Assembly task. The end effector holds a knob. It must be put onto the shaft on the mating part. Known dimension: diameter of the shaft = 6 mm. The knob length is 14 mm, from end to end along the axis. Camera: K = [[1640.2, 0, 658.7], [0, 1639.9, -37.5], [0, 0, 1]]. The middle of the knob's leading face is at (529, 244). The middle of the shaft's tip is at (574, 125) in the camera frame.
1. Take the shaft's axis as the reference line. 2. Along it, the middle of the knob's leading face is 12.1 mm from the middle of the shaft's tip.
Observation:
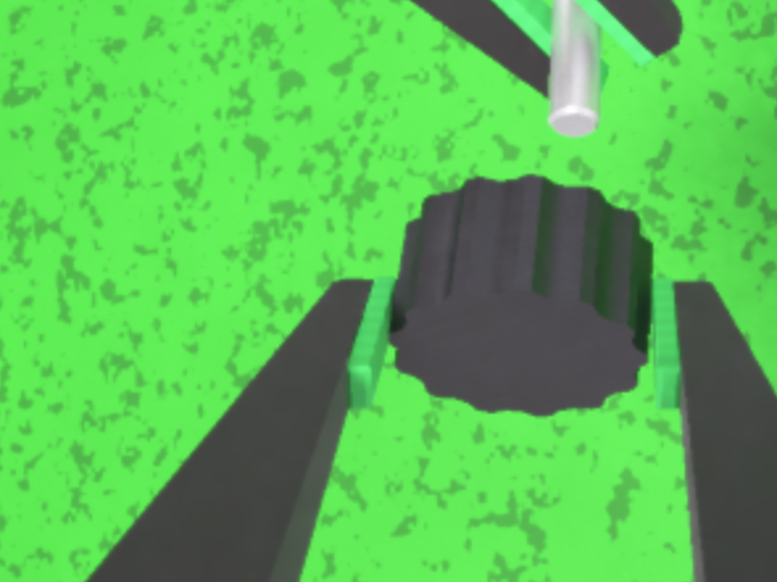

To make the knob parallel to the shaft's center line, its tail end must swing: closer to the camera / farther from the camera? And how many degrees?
farther, 4 deg
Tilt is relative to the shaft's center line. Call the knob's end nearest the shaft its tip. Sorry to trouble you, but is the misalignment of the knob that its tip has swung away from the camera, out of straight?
Yes
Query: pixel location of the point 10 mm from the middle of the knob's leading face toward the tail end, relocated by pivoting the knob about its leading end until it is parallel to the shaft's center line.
(526, 325)
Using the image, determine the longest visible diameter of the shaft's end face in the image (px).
43 px
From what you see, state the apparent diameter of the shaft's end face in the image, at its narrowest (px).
23 px
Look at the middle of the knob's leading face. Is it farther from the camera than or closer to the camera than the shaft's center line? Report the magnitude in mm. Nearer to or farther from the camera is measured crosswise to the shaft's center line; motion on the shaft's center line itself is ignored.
farther, 6.4 mm
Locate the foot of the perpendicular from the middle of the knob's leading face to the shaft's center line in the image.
(572, 217)
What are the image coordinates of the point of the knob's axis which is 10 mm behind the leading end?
(521, 322)
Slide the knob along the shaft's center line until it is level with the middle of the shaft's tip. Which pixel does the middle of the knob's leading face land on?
(533, 153)
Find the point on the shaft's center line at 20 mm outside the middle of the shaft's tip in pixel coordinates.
(570, 282)
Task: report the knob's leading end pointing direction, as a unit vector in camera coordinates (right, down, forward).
[0.04, -0.74, 0.67]
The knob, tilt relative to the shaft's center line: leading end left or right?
right
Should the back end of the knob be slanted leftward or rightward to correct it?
It should be slanted rightward.
